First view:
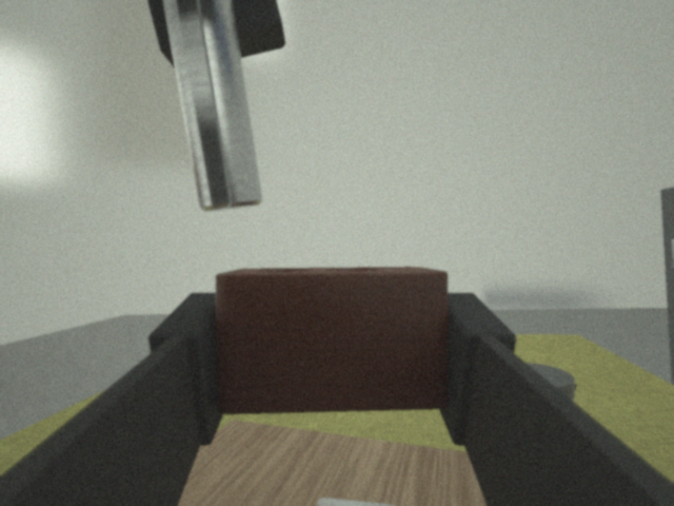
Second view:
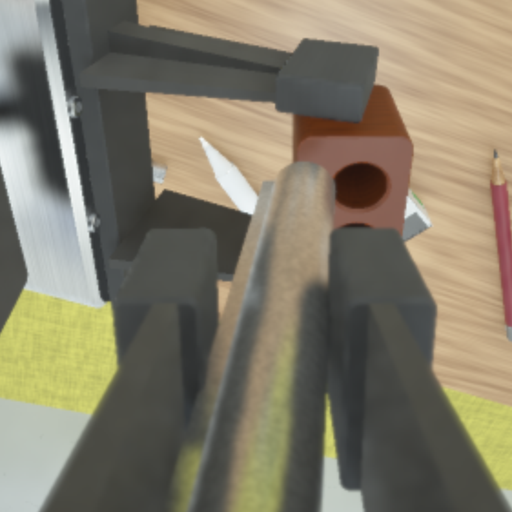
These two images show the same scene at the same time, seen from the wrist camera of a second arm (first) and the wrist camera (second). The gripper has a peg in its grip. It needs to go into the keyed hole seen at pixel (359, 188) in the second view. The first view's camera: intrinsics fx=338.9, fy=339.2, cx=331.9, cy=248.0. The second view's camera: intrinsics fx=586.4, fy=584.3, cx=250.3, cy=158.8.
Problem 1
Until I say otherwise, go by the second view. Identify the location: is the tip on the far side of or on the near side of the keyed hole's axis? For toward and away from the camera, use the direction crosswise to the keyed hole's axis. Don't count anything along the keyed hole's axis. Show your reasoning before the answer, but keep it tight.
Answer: The second view: tip at (304,188), keyed hole at (359,188)
The first view: tip at (232,208), keyed hole at (285,269)
Let g be the gap along the axis, d the offset away from the second view's camera, and s the offset to the right in the second view
s ≈ -10.4 mm
In the second view it looks -2.2 mm out along the axis: 0.57 g + 0.82 d + 0.06 s = -2.2
In the first view it looks 11.4 mm out along the axis: 1.0 g + 0.06 s = 11.4
Solving: g = 12.0 mm, d = -10.3 mm
Final answer: Near side
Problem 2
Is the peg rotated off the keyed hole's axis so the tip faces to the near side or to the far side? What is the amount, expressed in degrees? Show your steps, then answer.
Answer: If it were straight, the peg would be seen about 34° from end-on
It's seen about 26° from end-on
Its tail end leans 34 - 26 = 8° to the near side, so its tip points to the far side
Final answer: Far side, 8 degrees
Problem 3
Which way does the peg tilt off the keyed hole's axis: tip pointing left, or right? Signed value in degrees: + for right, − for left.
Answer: +5
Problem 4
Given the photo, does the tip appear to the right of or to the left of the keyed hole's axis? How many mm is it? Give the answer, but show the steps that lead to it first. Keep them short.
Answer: Tip at (304,188), keyed hole at (359,188)
Gap along the axis ≈ 12.1 mm
Pushed straight in, it lands at (301,154)
Its miss has a component of 52.0 px left
Scale that way ≈ 4.99 px/mm
Offset = 52.0 / 4.99 = 10.4 mm
Final answer: Left, 10.4 mm
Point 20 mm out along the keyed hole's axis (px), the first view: (284,179)
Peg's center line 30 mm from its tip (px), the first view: (204,35)
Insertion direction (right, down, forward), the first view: [0.01, 1.00, -0.01]
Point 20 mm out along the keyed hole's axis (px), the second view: (375,250)
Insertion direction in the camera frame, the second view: [0.03, -0.51, 0.86]
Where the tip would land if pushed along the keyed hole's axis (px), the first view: (233,274)
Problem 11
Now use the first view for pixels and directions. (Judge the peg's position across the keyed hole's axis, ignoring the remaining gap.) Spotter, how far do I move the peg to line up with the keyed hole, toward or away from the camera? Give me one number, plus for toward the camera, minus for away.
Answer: -10.6 mm
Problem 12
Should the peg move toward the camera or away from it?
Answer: away
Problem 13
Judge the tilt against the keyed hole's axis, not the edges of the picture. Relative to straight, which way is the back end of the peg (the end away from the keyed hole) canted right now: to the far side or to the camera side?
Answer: Camera side
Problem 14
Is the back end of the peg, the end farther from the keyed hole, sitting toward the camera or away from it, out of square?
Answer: Toward the camera
